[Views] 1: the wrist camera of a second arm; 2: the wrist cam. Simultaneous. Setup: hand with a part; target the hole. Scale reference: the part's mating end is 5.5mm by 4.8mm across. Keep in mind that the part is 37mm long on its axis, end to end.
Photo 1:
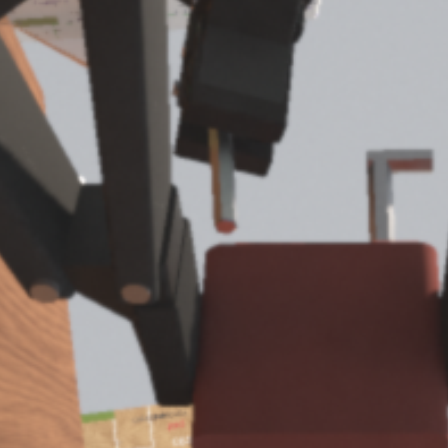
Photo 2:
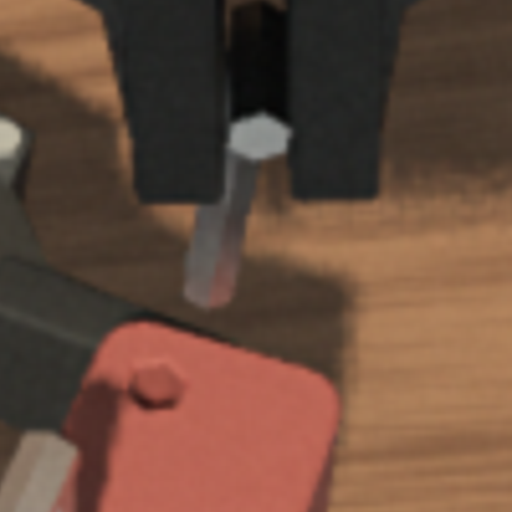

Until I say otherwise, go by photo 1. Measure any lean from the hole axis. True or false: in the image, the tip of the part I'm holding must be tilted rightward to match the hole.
False
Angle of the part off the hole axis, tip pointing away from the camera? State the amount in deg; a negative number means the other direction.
-5.2
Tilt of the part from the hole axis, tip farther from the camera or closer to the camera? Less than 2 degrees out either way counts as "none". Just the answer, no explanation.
closer
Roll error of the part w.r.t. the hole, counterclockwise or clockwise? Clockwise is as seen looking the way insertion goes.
counterclockwise
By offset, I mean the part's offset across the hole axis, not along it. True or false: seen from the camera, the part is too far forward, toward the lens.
False
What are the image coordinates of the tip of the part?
[225, 227]
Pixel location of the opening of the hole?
[242, 261]
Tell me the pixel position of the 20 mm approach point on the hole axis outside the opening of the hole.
[246, 188]
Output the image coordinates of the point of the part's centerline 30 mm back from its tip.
[220, 135]
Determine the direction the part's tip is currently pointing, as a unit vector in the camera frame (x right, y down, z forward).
[0.10, 0.82, -0.57]
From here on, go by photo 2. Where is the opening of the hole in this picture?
[155, 384]
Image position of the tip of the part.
[206, 290]
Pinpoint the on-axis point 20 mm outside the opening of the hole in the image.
[156, 267]
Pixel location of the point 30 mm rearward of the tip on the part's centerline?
[250, 75]
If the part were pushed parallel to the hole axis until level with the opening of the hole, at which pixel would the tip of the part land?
[203, 359]
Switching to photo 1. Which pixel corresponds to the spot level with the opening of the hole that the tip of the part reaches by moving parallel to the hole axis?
[222, 272]
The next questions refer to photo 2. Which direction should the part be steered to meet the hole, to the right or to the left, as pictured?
It should be steered to the left.
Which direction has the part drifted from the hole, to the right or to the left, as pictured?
It has drifted to the right.
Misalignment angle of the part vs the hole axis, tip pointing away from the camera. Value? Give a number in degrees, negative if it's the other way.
-4.2
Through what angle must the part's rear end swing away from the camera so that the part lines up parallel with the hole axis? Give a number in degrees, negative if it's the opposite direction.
-4.2
